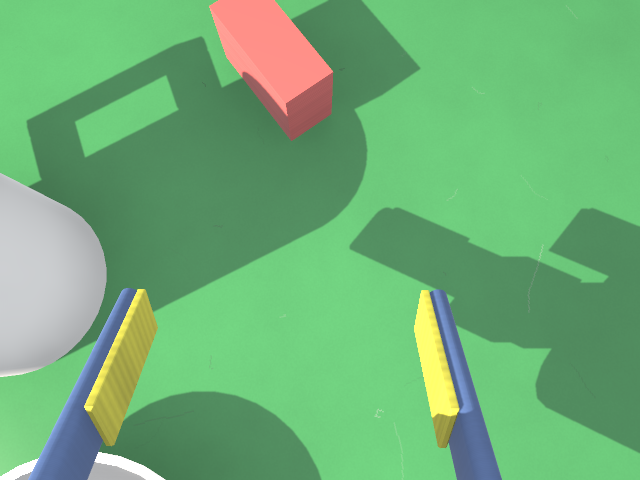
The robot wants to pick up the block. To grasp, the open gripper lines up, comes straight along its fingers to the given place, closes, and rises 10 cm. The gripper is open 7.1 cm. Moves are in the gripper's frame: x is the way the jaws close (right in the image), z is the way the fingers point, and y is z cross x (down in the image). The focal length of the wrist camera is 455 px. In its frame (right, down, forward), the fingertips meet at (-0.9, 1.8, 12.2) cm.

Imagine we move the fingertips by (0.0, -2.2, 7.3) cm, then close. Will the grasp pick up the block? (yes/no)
no

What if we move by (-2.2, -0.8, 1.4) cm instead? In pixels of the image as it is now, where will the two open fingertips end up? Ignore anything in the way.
(83, 251) and (333, 252)

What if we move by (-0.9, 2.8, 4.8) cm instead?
(182, 268) and (364, 268)

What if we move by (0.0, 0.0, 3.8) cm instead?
(186, 225) and (398, 226)

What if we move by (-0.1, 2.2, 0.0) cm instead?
(165, 359) and (404, 360)

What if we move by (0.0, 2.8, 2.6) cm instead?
(192, 308) and (394, 309)

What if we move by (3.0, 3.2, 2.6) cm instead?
(278, 318) and (477, 319)
